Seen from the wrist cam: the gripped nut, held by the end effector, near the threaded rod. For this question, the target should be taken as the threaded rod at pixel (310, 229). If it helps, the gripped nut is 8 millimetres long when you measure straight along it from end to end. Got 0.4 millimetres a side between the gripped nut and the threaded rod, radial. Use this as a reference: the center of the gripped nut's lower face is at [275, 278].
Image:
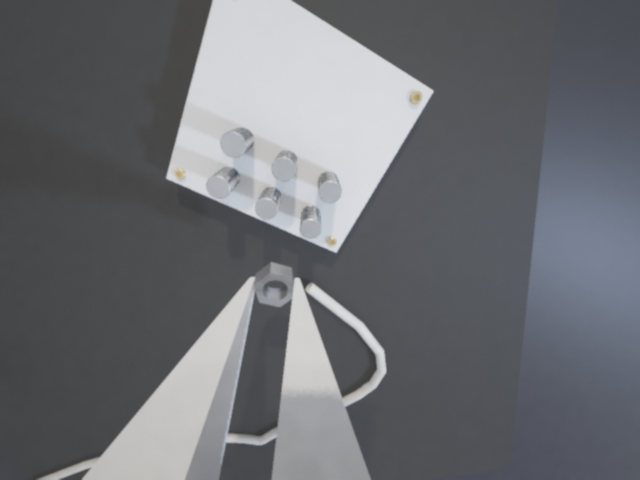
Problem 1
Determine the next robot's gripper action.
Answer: Swing the gripped nut's back end 5° left, pivoting on its leading end. Shift the gripped nut 1.26 cm right and 2.27 cm towards the camera. Then slide it straight on.
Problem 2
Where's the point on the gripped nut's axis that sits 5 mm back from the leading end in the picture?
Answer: [275, 285]
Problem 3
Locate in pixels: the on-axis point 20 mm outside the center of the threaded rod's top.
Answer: [310, 251]
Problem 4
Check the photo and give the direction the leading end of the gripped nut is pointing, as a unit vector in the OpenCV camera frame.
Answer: [-0.10, -0.48, 0.87]
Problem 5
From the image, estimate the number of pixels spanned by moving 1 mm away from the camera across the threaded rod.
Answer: 2.1
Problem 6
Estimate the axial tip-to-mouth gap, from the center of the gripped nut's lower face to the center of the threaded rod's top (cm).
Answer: 0.77 cm
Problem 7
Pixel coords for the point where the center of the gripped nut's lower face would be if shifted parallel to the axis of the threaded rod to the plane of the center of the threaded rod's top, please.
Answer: [277, 269]
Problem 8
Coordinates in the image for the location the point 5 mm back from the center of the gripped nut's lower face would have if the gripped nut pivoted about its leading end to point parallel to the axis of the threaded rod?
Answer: [274, 285]
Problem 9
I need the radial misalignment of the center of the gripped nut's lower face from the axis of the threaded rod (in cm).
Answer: 2.60 cm
